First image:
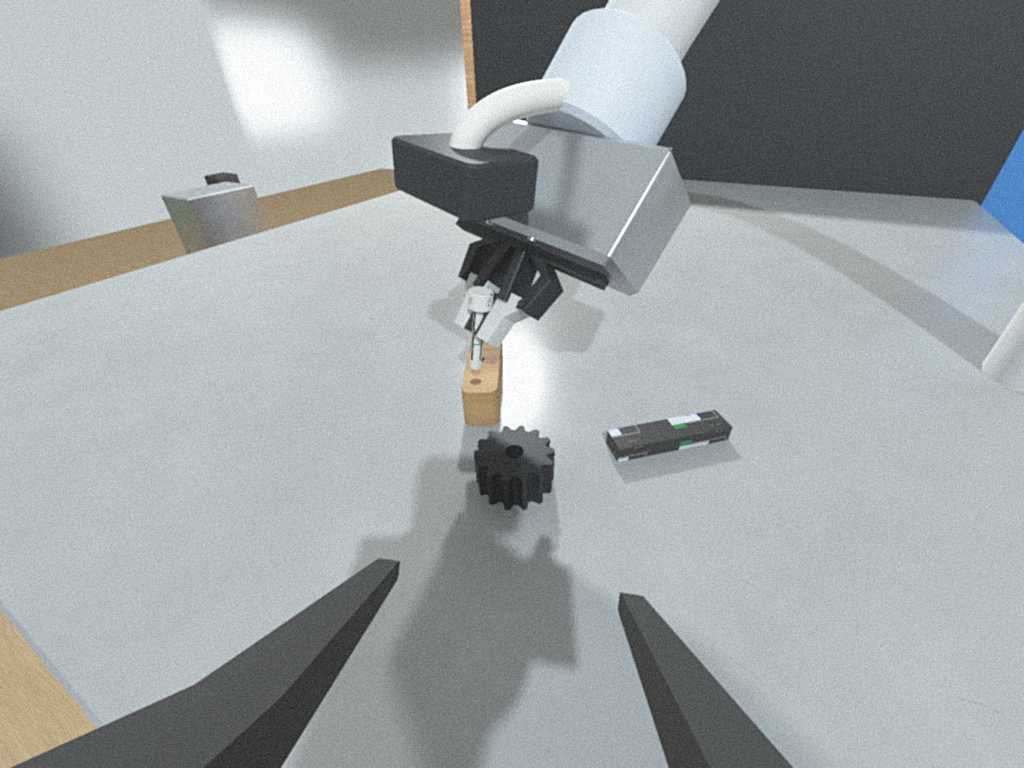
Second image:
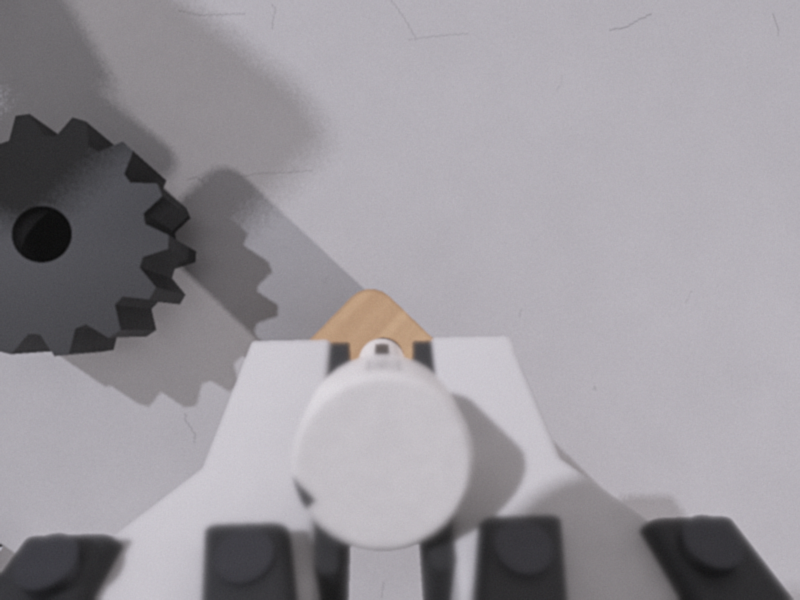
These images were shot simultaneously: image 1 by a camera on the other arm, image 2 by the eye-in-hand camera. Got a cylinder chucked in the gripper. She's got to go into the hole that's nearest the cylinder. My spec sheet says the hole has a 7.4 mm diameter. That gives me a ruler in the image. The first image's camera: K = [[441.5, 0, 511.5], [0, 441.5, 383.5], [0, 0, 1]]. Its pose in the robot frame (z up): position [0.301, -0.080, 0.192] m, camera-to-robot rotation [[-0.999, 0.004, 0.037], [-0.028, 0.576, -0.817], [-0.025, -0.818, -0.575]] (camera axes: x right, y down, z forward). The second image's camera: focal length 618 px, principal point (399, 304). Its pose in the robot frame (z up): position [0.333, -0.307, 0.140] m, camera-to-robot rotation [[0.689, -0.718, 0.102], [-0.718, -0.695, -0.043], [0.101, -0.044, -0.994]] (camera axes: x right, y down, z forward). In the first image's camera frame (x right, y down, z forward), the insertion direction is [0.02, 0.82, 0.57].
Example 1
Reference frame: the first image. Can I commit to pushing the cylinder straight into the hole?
No. Swing the cylinder's back end 8° left, pivoting on its tip. Move the cylinder 0.7 mm left and 1.1 mm farther from the camera. Then push it straight in.
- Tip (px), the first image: (475, 366)
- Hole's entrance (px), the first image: (475, 381)
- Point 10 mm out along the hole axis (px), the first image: (474, 368)
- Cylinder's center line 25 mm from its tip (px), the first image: (478, 331)
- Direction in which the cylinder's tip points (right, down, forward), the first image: [-0.11, 0.83, 0.55]
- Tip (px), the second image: (381, 360)
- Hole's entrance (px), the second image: (383, 358)
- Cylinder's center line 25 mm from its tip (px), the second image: (382, 394)
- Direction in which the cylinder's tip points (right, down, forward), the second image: [-0.03, -0.07, 1.00]
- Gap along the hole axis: 12.4 mm
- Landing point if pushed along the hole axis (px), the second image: (376, 357)
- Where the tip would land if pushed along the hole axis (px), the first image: (476, 382)

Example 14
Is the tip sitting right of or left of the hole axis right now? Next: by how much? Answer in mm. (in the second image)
1.3 mm left

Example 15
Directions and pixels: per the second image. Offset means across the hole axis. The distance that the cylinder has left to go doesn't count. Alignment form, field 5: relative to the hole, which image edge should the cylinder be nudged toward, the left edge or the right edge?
Right edge
